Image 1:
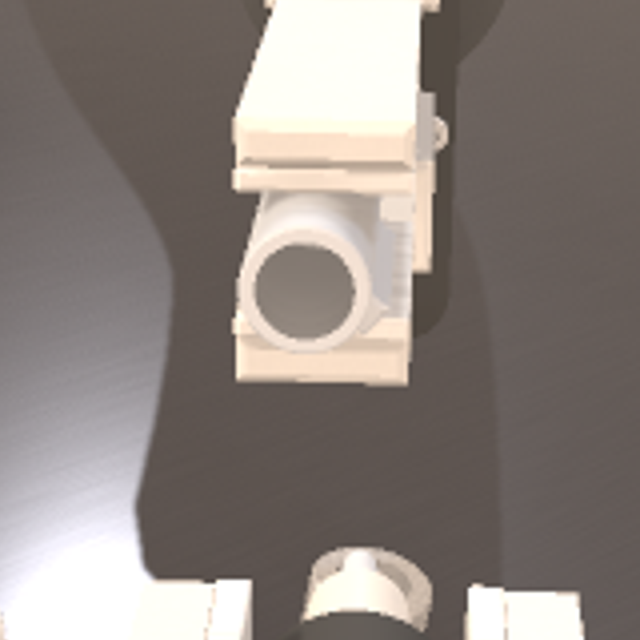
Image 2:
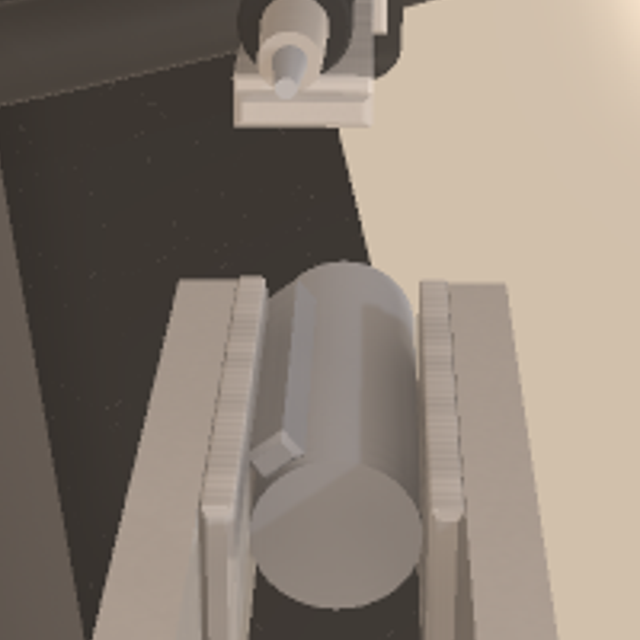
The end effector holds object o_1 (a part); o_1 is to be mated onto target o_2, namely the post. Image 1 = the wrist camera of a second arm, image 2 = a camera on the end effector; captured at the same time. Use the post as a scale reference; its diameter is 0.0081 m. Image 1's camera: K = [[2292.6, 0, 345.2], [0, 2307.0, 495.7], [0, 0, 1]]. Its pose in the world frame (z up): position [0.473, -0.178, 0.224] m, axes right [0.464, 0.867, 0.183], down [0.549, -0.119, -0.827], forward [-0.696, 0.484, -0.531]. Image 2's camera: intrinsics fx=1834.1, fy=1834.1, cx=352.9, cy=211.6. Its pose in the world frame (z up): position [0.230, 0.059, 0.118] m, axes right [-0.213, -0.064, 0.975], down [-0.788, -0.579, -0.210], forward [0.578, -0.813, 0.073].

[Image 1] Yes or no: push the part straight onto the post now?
No. Shift the part 6.2 mm right and 6.8 mm to the far side. Then push it straight on.
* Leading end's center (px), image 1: [304, 291]
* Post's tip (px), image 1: [359, 565]
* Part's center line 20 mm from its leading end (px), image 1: [316, 229]
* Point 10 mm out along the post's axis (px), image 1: [361, 512]
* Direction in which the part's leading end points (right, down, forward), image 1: [-0.04, 0.39, -0.92]
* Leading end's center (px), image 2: [344, 323]
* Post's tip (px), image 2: [286, 88]
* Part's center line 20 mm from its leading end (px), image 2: [339, 437]
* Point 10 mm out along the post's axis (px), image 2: [281, 121]
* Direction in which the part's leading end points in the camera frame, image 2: [0.01, -0.39, 0.92]
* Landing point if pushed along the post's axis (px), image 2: [352, 139]
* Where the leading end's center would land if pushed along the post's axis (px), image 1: [282, 473]
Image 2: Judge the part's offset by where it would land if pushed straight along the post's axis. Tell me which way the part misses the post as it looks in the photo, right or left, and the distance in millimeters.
Right, 7.6 millimeters
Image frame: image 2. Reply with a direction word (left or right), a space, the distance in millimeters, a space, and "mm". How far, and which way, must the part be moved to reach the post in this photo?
left 7.6 mm
